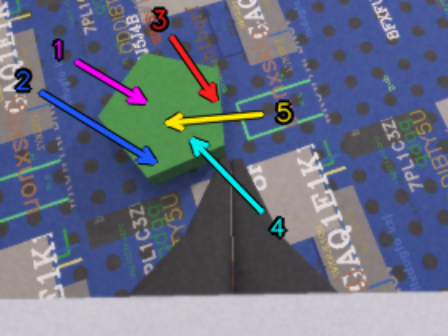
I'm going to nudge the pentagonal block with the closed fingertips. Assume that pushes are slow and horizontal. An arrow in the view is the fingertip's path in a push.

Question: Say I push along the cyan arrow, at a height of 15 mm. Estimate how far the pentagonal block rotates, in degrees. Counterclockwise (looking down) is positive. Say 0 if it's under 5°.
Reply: 0
